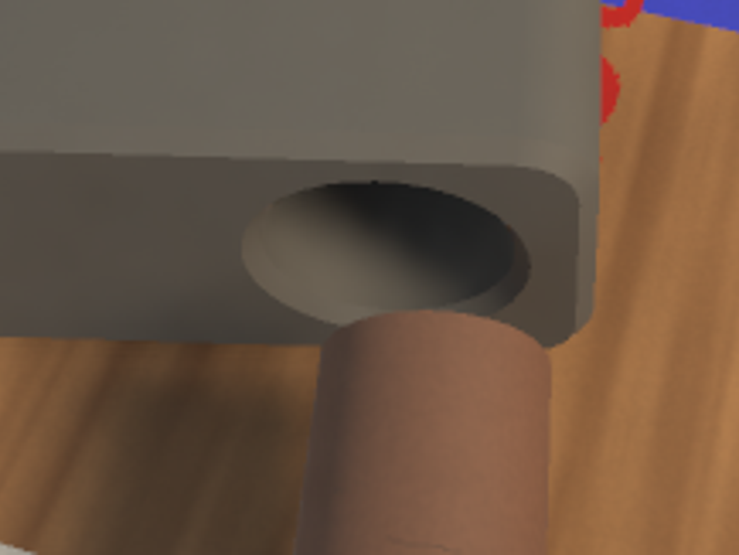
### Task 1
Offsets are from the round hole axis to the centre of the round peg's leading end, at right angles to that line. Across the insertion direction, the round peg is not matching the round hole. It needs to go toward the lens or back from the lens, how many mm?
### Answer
Back from the lens, 6 mm.

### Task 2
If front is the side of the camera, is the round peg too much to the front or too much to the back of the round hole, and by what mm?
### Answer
Too much to the front, 6 mm.

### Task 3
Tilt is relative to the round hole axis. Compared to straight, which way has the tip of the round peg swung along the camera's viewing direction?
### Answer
Toward the camera

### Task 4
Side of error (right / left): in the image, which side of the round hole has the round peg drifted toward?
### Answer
Right

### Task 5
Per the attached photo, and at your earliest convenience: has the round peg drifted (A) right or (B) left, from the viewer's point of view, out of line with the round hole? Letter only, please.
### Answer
A

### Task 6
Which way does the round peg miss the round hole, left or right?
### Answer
right
